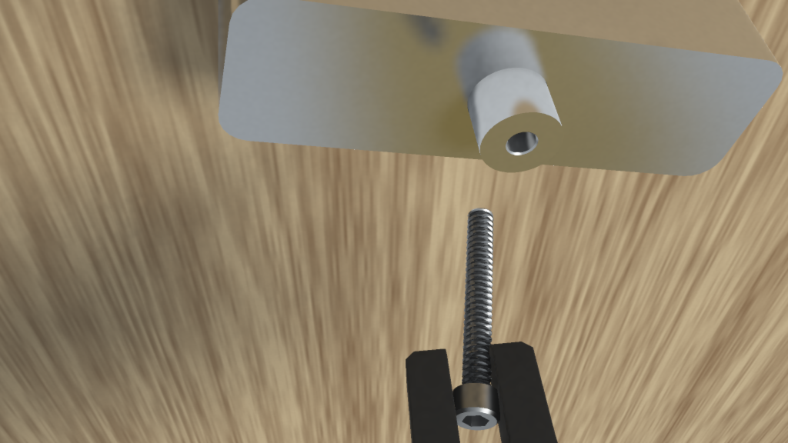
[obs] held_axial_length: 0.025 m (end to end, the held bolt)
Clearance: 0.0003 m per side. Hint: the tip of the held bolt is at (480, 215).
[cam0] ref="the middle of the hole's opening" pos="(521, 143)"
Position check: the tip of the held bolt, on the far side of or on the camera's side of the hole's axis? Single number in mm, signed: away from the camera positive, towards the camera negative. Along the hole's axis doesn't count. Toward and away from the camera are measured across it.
0.6
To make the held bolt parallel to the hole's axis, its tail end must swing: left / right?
Right
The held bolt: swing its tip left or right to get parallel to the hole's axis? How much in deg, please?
12 degrees left
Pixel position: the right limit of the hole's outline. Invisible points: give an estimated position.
(536, 139)
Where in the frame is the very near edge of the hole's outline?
(519, 133)
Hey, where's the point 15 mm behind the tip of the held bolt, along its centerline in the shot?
(477, 328)
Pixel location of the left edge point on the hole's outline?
(507, 147)
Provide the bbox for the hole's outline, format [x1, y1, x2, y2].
[507, 133, 536, 153]
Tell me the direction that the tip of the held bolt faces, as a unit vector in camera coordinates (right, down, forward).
[0.08, -0.78, 0.62]
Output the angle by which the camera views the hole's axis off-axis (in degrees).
48
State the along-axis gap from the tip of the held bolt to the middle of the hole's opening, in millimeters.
8.2
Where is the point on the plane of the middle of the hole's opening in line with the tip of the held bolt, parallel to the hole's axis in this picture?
(467, 162)
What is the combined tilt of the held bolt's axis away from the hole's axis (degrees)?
12
